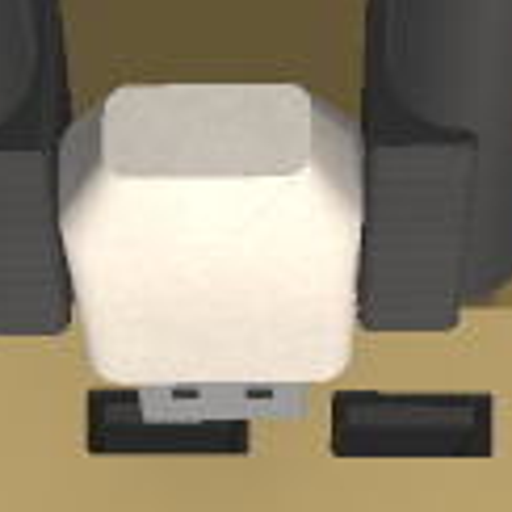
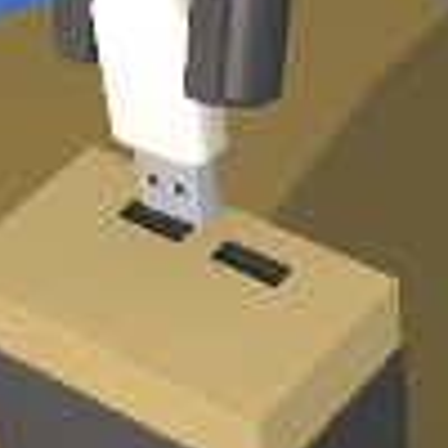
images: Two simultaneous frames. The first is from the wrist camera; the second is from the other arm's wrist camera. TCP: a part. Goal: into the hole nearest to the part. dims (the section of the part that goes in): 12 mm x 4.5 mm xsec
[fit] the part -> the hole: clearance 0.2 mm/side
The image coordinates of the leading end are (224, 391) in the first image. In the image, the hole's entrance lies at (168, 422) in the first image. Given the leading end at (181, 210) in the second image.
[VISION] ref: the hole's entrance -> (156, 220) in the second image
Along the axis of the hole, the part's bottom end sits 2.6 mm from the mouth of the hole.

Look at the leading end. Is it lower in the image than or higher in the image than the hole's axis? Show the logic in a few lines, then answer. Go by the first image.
Leading end at (224, 391), hole at (168, 422)
Gap along the axis ≈ 2.6 mm
Pushed straight in, it lands at (222, 400)
Its miss has a component of 21.7 px toward the top of the picture
Scale that way ≈ 13.67 px/mm
Offset = 21.7 / 13.67 = 1.6 mm
Final answer: Higher
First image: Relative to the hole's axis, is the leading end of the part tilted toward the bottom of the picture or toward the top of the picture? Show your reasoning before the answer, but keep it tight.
Leading end at (224, 391)
30 mm back along its center line: (212, 207)
If it were straight, that would be at (258, 259)
The difference has a component of 52.9 px toward the top of the picture
At about 17.06 px/mm, that's 52.9 / 17.06 = 3.1 mm
Its top leans asin(3.1 / 30) = 6° that way, so its leading end points toward the bottom of the picture
Final answer: Down
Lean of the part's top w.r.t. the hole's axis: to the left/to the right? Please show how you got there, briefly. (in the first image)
Leading end at (224, 391)
30 mm back along its center line: (212, 207)
If it were straight, that would be at (258, 259)
The difference has a component of 45.6 px to the left
At about 16.49 px/mm, that's 45.6 / 16.49 = 2.8 mm
Its top leans asin(2.8 / 30) = 5° that way, so its leading end points to the right
Final answer: Left
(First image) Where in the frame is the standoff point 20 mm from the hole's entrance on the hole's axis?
(181, 345)
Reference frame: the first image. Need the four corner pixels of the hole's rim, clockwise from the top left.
(86, 388), (250, 390), (250, 455), (86, 454)
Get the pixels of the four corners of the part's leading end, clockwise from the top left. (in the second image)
(142, 206), (161, 192), (221, 214), (202, 228)
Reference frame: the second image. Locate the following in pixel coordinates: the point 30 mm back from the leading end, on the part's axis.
(154, 31)
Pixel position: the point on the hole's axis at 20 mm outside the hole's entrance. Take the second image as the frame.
(138, 116)
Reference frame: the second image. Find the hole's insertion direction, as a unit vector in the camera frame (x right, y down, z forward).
[0.07, 0.68, 0.73]
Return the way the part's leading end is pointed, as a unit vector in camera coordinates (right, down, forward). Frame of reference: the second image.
[0.08, 0.77, 0.63]
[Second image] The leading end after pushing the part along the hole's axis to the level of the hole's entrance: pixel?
(183, 223)
